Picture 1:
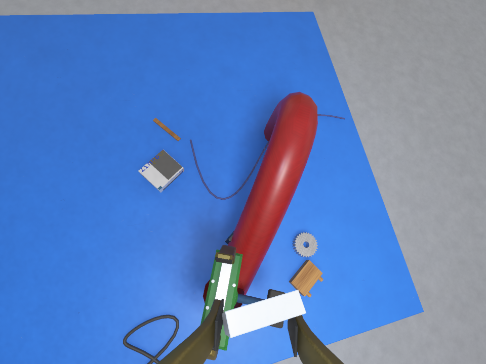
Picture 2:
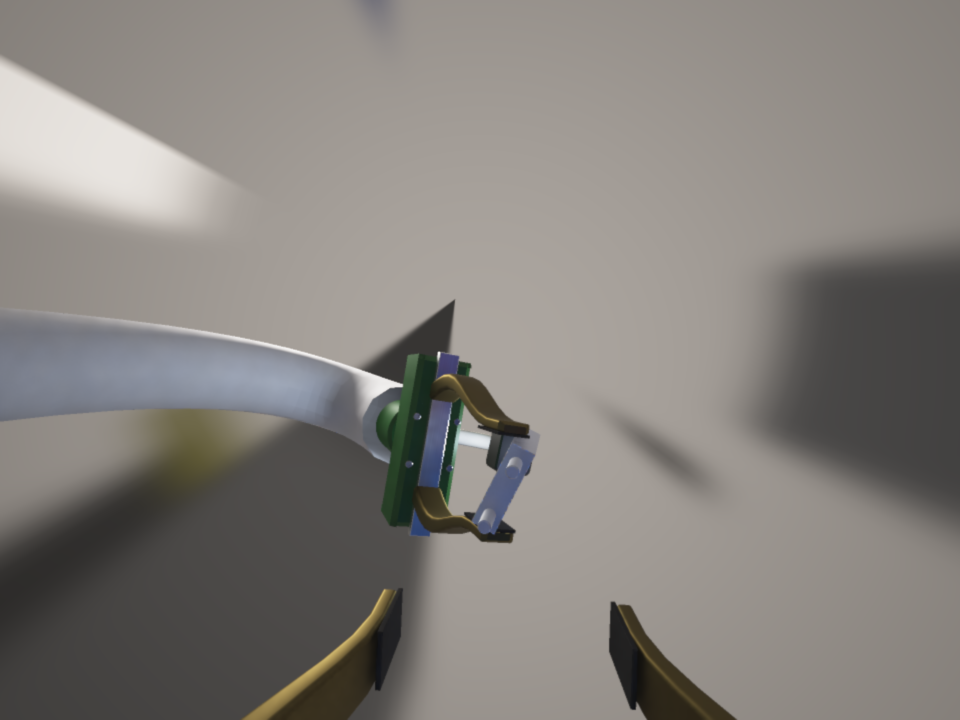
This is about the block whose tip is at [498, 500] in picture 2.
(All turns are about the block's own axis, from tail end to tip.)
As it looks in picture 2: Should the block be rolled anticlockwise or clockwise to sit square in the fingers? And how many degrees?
19° anticlockwise
